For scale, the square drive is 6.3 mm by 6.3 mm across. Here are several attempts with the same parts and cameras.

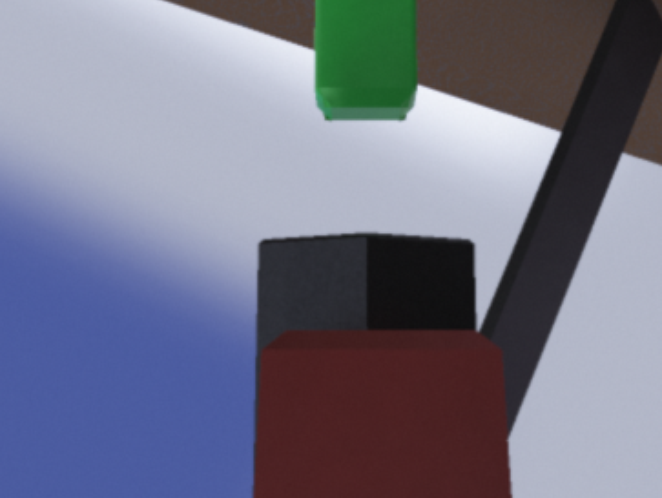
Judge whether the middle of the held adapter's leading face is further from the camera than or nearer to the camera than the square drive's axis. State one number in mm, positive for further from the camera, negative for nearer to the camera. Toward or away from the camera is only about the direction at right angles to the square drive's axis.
0.0

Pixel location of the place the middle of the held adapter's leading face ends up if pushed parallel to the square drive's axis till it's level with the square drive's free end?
(365, 114)

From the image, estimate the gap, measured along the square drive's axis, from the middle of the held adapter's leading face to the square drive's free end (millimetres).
8.2

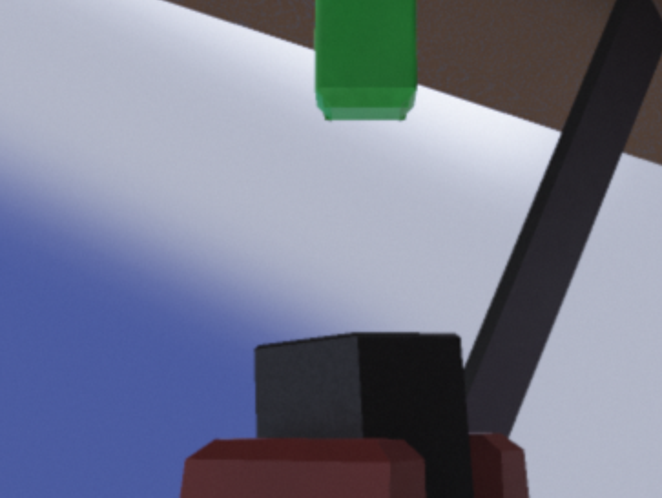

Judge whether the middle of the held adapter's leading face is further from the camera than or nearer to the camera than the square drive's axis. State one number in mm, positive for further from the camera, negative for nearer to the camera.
5.6

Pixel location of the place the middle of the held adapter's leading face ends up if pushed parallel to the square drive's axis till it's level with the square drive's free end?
(357, 130)

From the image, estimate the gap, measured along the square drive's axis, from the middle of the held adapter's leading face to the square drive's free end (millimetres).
13.9

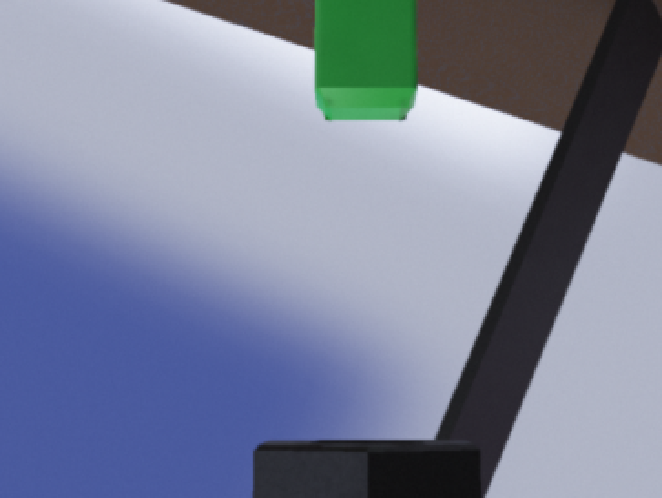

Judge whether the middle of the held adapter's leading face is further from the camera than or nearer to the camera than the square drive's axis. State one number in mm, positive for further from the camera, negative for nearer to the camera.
-0.1

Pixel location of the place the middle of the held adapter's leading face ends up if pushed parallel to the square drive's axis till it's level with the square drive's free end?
(365, 113)

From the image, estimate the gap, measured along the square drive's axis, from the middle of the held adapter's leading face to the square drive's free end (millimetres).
19.6

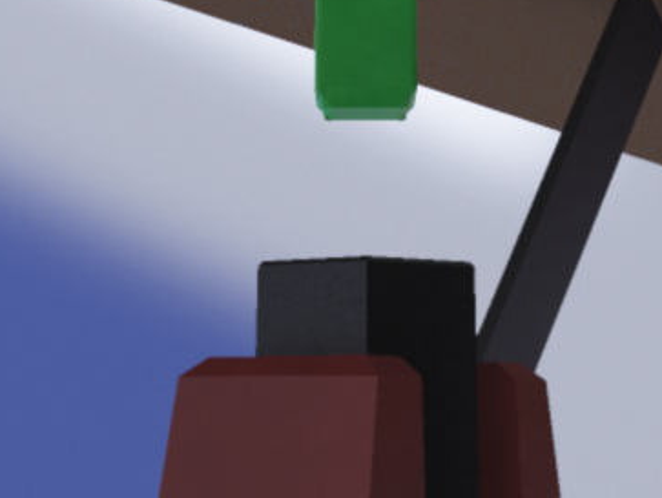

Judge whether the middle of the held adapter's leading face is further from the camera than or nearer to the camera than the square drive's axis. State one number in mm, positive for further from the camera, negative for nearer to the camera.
0.1

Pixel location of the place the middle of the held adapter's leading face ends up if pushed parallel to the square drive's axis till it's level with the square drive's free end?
(365, 114)

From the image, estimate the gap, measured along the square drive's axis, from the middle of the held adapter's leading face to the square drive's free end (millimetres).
9.4

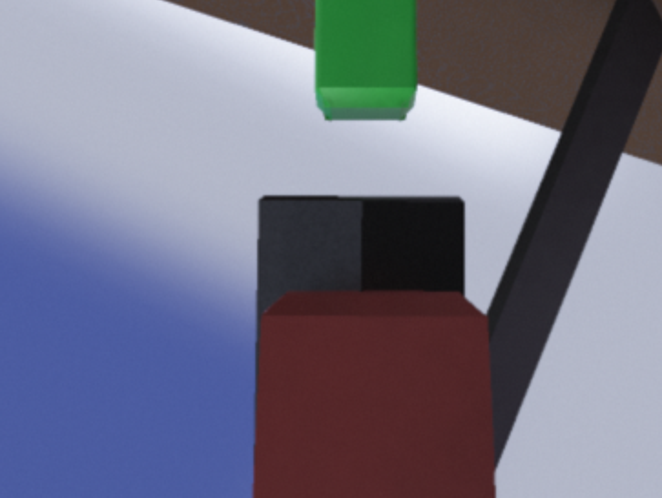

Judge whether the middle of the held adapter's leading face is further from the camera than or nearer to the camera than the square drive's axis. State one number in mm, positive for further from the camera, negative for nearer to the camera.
3.2

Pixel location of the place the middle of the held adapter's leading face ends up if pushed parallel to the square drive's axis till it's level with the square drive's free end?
(361, 123)

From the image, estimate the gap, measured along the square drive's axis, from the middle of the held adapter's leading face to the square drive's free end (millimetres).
4.7

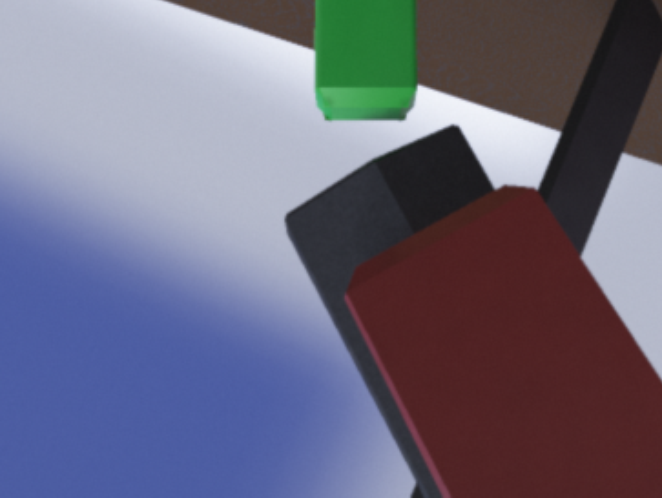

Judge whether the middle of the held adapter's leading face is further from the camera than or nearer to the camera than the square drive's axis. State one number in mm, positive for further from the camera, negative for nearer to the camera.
6.0

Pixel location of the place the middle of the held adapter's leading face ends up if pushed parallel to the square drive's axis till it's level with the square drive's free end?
(368, 131)

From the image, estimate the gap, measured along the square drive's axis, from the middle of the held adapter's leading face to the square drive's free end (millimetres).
3.1

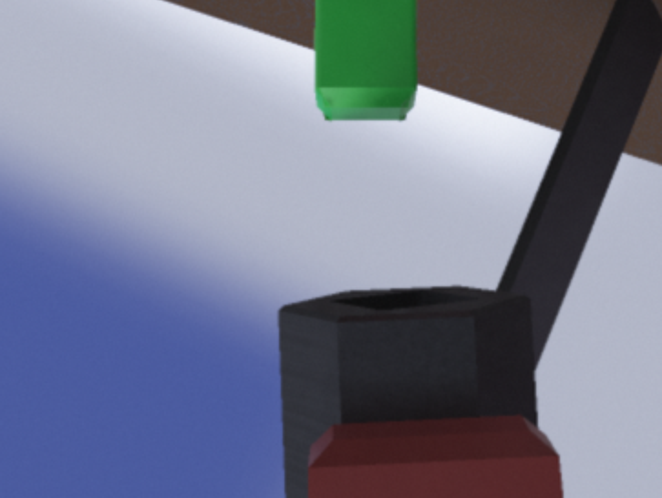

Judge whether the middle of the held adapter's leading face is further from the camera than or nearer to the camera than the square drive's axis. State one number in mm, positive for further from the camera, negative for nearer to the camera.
-3.6

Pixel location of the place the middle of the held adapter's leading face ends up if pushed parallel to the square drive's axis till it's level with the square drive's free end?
(401, 102)

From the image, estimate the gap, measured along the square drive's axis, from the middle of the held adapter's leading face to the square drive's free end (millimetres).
11.7

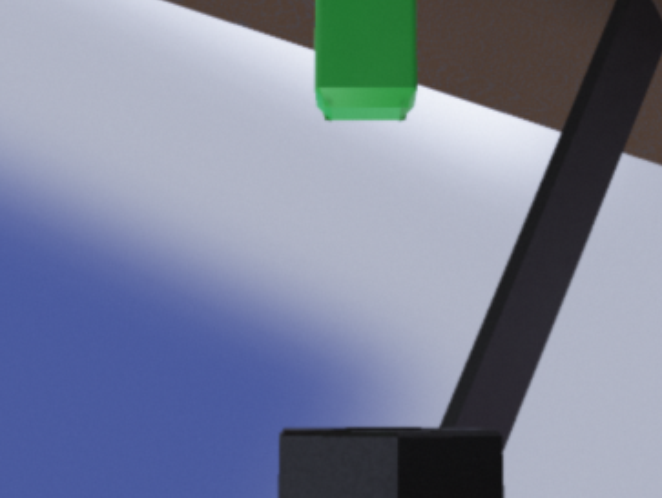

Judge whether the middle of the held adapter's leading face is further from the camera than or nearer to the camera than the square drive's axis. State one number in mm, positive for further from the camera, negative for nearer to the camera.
1.0

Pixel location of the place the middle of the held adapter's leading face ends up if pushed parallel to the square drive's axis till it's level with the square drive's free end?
(384, 116)

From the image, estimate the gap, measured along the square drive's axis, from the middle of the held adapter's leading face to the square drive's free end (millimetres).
18.9
